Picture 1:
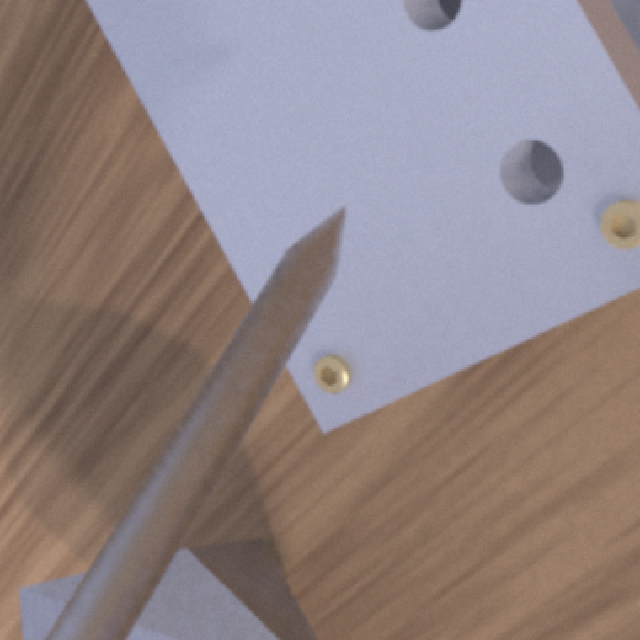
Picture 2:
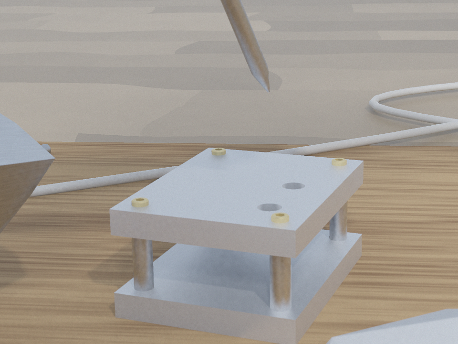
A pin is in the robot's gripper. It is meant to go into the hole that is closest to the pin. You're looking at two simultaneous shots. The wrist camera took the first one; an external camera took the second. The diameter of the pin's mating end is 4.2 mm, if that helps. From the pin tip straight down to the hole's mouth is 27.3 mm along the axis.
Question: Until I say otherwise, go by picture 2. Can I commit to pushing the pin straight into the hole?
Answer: Not yet. Swing the pin's rear end 19 degrees right and 21 degrees to the far side, pivoting on its leading end. Move the pin 3.8 mm to the near side. Then slide it straight in.
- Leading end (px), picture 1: [343, 210]
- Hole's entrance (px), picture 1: [531, 172]
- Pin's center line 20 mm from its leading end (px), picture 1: [226, 405]
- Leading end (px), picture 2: [268, 91]
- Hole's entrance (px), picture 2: [269, 207]
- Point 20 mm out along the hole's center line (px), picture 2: [268, 125]
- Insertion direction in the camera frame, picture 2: [0.02, 0.96, 0.28]
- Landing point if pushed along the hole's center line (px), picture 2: [269, 202]
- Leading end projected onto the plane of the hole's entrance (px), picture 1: [500, 145]
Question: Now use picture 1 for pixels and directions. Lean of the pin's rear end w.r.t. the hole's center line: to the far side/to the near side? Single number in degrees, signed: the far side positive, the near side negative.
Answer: 9
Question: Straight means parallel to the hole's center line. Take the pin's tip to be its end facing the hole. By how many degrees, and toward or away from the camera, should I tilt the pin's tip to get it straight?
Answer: 9 degrees, away from the camera.
